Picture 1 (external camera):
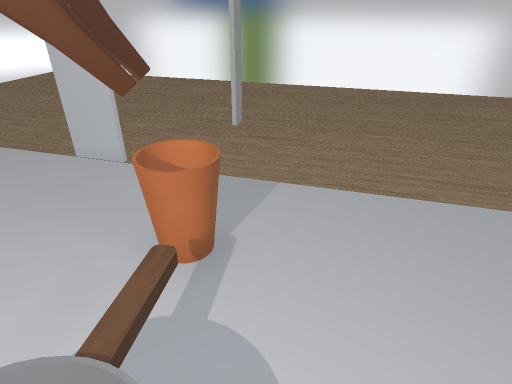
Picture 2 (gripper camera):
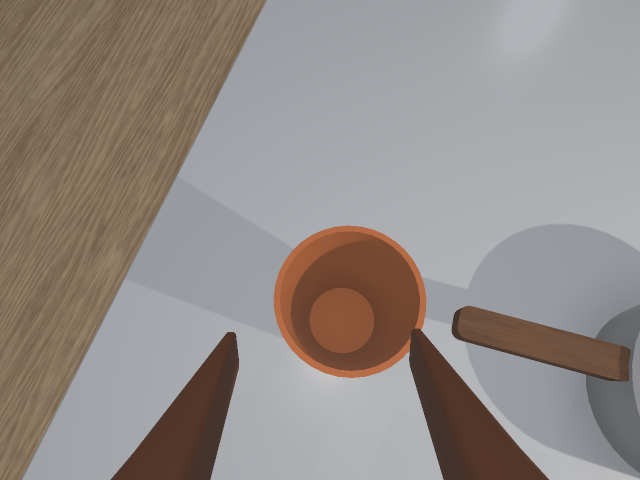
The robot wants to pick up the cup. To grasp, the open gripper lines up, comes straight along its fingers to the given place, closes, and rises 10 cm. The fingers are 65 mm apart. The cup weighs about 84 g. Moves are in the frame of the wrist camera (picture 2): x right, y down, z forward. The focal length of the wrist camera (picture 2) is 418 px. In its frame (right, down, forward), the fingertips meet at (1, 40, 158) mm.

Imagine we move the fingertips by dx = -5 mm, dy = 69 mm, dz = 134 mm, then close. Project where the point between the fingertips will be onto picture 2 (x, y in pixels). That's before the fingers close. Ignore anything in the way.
(315, 397)

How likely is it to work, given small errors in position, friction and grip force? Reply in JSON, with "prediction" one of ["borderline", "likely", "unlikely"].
{"prediction": "unlikely"}

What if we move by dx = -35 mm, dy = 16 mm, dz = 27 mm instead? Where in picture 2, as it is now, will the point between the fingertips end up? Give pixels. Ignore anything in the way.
(244, 368)

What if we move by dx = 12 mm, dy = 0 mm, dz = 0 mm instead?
(356, 346)

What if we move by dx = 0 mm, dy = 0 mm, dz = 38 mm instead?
(323, 326)

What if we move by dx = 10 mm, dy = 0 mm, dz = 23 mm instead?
(347, 333)

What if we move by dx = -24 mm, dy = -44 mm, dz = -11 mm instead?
(255, 230)

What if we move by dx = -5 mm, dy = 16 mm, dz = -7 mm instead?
(309, 396)

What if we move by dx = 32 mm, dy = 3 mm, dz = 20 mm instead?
(398, 340)
